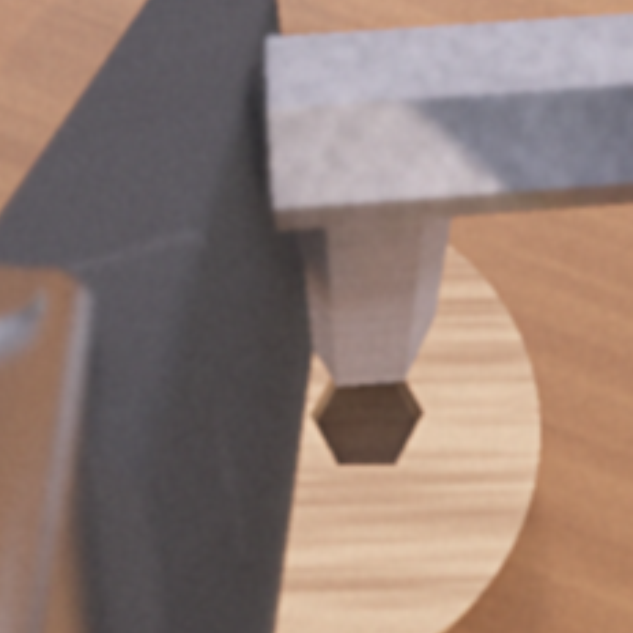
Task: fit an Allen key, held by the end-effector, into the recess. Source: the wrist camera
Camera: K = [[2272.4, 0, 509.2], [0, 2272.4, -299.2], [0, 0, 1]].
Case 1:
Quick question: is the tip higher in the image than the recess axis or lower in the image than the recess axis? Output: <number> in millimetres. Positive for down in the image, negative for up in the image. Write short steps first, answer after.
Tip at x=367, y=323, recess at x=367, y=413
Gap along the axis ≈ 45.0 mm
Pushed straight in, it lands at x=363, y=428
Its miss has a component of 14.8 px down in the image
Scale that way ≈ 13.72 px/mm
Offset = 14.8 / 13.72 = 1.1 mm
Answer: 1.1
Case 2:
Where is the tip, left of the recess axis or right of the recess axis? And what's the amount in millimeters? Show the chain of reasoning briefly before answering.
Tip at x=367, y=323, recess at x=367, y=413
Gap along the axis ≈ 45.0 mm
Pushed straight in, it lands at x=363, y=428
Its miss has a component of 2.7 px left
Scale that way ≈ 13.22 px/mm
Offset = 2.7 / 13.22 = 0.2 mm
Answer: left, 0.2 mm
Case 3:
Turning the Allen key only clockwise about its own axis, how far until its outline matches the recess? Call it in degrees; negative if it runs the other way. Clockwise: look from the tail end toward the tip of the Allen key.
4
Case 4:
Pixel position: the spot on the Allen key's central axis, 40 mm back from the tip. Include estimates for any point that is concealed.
x=370, y=153
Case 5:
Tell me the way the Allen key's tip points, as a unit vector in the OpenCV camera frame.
[-0.06, 0.43, 0.90]
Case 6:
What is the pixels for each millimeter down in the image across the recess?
13.7
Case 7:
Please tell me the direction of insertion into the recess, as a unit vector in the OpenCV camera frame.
[-0.06, 0.42, 0.90]
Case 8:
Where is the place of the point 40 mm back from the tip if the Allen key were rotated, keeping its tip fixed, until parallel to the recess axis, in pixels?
x=372, y=155
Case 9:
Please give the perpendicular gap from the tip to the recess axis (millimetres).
1.1 mm
